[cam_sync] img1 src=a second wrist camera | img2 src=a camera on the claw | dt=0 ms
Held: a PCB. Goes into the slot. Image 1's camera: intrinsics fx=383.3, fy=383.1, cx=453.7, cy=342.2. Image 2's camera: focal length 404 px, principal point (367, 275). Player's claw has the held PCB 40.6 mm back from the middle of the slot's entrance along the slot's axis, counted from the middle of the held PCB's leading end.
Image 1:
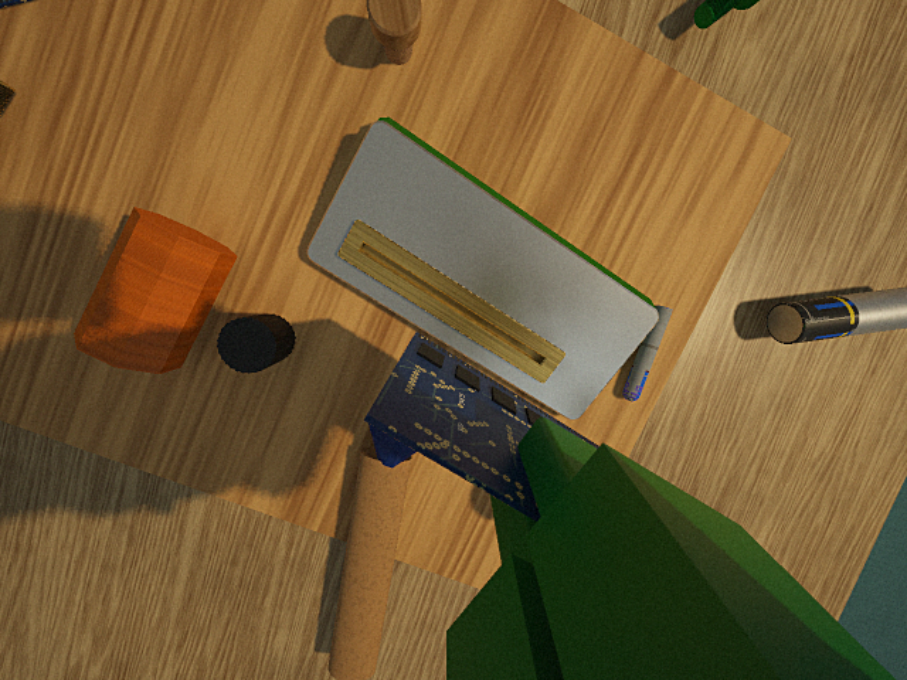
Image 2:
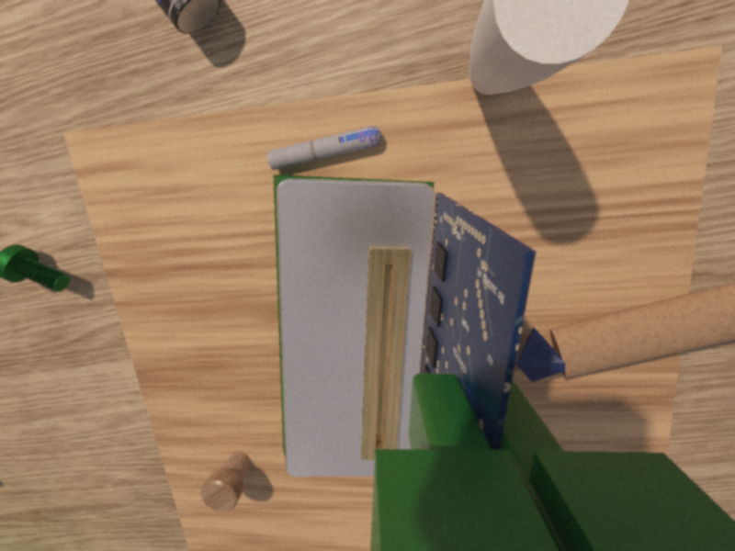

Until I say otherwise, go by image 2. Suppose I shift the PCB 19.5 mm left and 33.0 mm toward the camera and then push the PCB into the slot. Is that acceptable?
Not yet. That move goes the wrong way. Swing the PCB's tail end 2° toward the camera, pivoting on its leading end. Move the PCB 19.5 mm left and 33.0 mm away from the camera. Then push it straight in.
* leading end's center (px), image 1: (524, 401)
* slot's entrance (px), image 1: (455, 306)
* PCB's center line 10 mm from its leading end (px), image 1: (528, 414)
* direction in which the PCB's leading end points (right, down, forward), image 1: [0.05, -0.28, 0.96]
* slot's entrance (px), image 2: (384, 364)
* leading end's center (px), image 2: (425, 330)
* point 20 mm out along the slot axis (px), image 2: (387, 388)
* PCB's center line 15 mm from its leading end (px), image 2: (435, 352)
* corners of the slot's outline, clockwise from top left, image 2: (385, 265), (393, 265), (383, 448), (375, 448)
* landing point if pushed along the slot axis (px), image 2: (409, 290)
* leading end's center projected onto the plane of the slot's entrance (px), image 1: (510, 365)

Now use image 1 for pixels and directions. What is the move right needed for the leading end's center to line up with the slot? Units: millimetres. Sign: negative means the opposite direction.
-18.7
